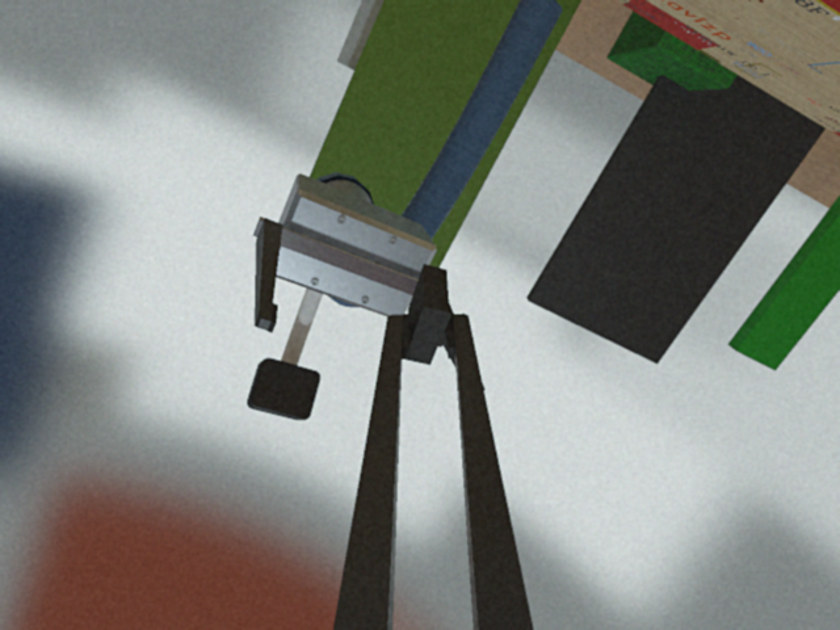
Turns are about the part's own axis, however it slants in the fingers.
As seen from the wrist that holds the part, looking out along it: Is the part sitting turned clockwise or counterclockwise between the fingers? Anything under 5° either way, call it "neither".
Clockwise
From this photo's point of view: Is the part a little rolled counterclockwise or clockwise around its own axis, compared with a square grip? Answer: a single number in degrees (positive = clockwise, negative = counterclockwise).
17.5
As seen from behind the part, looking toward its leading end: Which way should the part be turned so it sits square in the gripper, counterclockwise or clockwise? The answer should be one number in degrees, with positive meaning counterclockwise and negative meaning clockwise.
17.5
